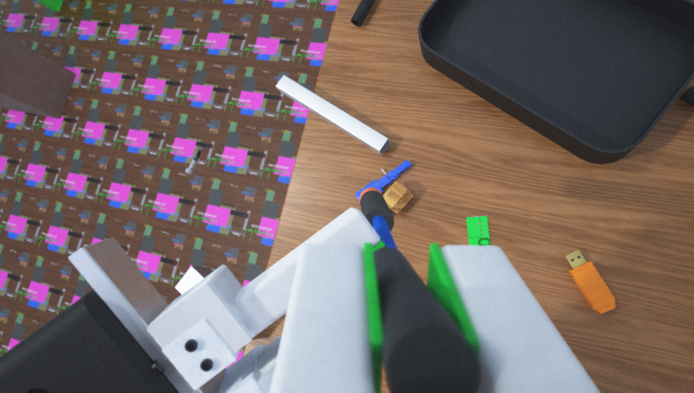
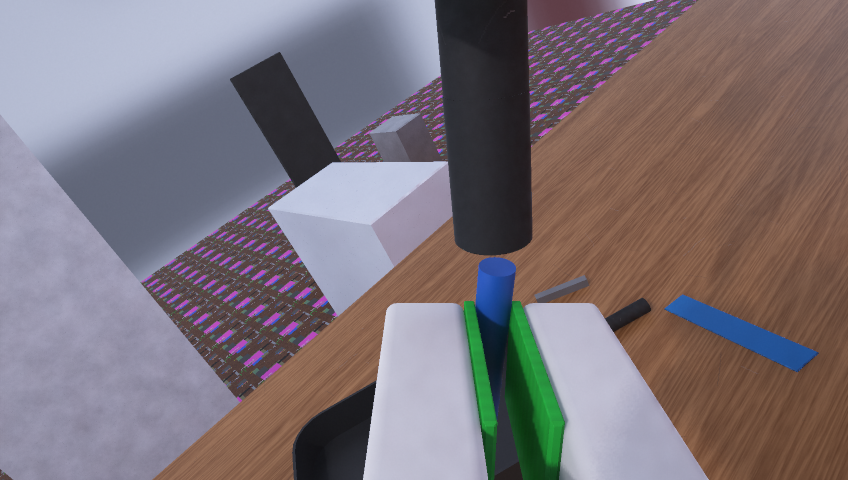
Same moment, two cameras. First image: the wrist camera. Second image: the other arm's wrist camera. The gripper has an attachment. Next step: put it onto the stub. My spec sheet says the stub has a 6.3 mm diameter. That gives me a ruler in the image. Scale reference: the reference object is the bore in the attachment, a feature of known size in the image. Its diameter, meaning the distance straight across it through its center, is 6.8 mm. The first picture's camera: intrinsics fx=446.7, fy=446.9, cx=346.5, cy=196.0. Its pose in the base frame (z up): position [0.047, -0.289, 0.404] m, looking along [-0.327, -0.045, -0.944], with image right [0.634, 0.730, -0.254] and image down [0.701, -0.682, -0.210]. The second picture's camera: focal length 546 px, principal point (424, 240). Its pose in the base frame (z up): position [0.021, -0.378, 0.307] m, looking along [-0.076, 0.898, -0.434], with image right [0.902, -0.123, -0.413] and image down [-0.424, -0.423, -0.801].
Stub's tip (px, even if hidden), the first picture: (392, 261)
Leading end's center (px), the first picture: (387, 266)
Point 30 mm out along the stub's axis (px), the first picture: (403, 295)
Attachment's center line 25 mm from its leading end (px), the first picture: (394, 282)
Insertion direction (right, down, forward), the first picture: [0.00, -0.16, 0.99]
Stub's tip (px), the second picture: (497, 266)
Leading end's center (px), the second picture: (493, 238)
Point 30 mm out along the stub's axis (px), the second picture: (516, 87)
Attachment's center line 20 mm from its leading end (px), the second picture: (486, 114)
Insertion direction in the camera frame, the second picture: [-0.03, 0.88, 0.48]
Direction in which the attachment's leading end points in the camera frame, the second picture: [0.10, 0.90, 0.41]
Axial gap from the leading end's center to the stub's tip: 6.2 mm
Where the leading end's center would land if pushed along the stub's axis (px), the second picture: (490, 271)
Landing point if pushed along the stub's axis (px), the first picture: (385, 260)
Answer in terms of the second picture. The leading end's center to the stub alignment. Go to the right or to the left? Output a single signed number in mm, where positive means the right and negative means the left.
+1.1
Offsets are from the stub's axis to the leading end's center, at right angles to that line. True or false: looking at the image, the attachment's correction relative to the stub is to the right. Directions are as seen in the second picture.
True
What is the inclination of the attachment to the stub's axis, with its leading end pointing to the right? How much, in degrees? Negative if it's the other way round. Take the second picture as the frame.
+7.8
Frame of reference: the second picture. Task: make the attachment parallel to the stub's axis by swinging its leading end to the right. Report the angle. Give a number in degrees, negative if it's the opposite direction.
-7.8
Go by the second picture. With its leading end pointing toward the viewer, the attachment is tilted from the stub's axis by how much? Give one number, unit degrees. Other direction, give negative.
+2.8
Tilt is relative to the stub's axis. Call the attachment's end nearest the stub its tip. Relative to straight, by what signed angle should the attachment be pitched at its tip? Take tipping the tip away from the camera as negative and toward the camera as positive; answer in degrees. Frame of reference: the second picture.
-2.8°
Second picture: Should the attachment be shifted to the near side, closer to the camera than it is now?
No
